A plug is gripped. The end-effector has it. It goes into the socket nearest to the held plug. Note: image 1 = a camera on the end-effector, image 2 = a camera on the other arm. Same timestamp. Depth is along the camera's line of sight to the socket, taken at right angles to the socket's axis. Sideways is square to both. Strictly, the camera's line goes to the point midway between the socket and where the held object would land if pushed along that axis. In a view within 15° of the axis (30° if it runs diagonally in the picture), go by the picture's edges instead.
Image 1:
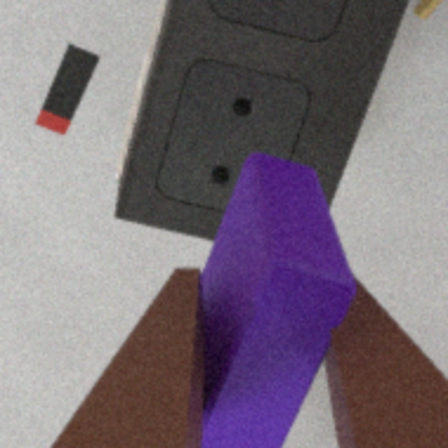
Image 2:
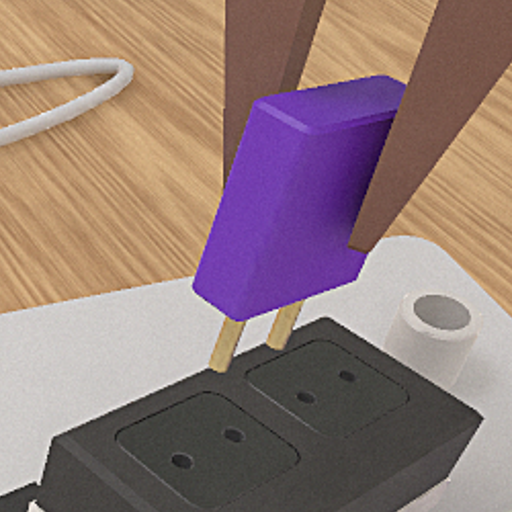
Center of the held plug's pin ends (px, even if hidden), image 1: (243, 201)
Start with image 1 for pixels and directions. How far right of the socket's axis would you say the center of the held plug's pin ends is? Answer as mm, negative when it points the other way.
0.5
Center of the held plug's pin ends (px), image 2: (246, 356)
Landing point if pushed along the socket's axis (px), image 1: (234, 149)
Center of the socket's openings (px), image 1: (231, 142)
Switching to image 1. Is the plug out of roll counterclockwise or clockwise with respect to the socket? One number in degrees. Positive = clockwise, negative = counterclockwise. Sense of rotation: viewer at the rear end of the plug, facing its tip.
3
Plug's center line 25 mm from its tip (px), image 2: (287, 256)
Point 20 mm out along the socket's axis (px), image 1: (237, 177)
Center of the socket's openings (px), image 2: (208, 446)
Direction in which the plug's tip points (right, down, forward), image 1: [0.02, -0.38, 0.92]
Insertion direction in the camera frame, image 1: [0.02, -0.38, 0.92]
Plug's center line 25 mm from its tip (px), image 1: (253, 262)
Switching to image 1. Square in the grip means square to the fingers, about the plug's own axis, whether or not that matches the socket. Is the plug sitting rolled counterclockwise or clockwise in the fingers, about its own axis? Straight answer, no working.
Clockwise
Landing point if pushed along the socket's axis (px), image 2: (207, 452)
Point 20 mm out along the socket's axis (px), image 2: (235, 380)
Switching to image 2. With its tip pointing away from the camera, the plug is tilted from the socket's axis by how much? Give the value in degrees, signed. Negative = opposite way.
0
